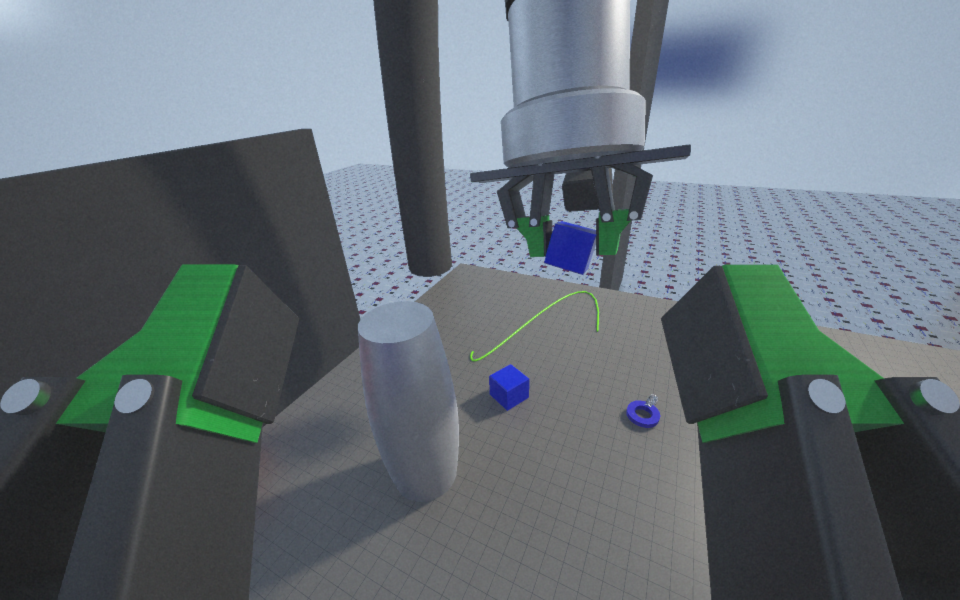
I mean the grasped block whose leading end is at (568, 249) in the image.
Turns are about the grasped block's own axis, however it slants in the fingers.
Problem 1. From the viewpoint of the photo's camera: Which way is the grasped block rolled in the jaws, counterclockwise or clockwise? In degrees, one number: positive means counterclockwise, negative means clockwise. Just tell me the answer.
-18
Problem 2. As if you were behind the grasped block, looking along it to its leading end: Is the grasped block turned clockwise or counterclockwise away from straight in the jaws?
Counterclockwise
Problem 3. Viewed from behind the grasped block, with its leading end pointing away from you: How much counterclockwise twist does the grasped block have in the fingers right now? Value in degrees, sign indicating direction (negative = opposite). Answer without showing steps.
18
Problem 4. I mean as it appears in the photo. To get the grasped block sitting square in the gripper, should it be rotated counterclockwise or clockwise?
Counterclockwise
